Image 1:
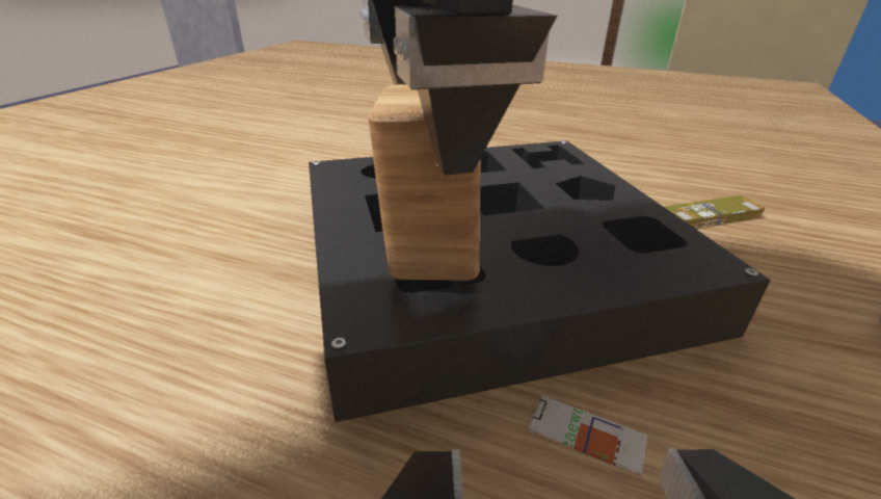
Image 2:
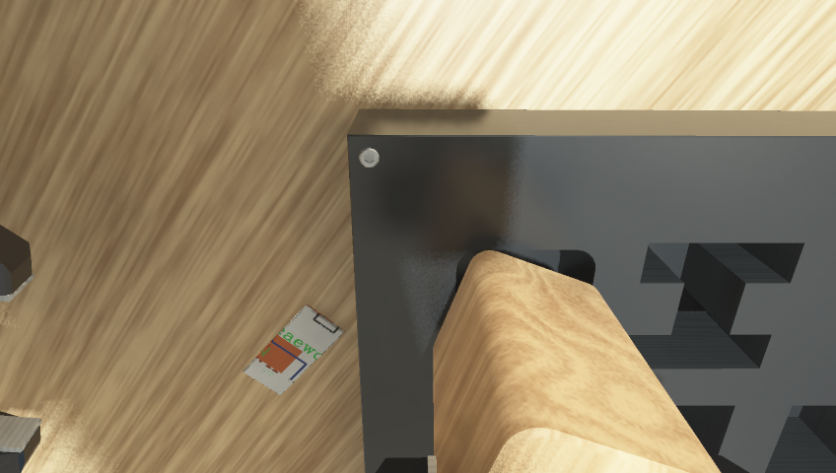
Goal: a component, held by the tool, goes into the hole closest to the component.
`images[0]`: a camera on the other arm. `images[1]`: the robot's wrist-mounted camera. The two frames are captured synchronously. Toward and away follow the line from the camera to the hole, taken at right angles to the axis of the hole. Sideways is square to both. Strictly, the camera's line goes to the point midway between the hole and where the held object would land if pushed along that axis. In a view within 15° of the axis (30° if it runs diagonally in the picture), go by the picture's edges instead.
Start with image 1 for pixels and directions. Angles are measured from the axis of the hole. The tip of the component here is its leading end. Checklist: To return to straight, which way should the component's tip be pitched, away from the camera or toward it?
The tip should be pitched 3° toward the camera.
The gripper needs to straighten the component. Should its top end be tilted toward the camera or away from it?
away
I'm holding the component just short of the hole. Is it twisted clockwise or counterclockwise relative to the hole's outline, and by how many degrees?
Clockwise, 20 degrees.
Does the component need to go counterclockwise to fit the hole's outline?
Yes
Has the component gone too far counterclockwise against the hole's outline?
No
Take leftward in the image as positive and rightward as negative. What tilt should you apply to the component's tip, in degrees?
3°
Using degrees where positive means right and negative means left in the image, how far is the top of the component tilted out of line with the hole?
-3°
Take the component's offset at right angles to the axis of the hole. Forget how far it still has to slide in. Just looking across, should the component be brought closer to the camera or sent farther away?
farther away
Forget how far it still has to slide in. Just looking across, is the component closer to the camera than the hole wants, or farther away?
closer
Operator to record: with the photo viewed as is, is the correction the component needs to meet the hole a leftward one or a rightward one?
Leftward
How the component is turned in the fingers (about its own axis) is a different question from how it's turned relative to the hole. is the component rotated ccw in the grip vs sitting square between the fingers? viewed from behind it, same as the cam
no
